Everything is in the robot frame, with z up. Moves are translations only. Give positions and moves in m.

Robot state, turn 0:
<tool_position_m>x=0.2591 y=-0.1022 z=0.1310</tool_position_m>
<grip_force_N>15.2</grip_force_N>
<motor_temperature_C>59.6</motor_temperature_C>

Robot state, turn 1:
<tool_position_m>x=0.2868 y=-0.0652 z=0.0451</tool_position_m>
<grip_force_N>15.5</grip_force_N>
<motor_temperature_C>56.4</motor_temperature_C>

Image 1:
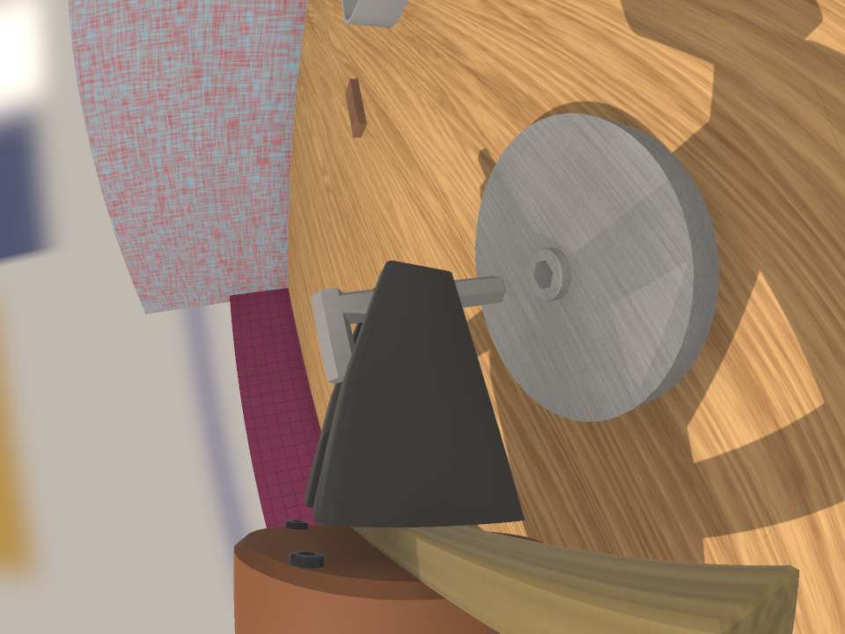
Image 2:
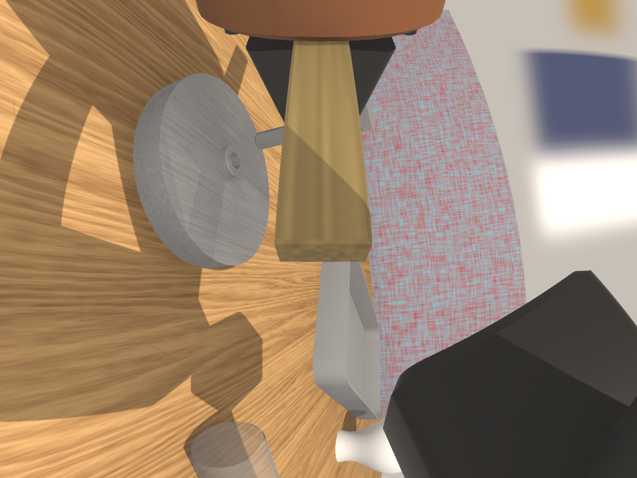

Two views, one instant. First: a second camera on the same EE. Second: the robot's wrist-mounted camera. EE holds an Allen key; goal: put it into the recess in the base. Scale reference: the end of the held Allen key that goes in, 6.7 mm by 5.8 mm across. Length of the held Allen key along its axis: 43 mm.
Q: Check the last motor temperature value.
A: 56.4 C
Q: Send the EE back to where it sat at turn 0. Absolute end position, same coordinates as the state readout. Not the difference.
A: x=0.2591 y=-0.1022 z=0.1310
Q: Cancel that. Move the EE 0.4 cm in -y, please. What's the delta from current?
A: x=0.0000 y=-0.0040 z=0.0000
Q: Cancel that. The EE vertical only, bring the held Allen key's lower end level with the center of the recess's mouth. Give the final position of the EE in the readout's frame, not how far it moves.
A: x=0.2868 y=-0.0652 z=0.0371
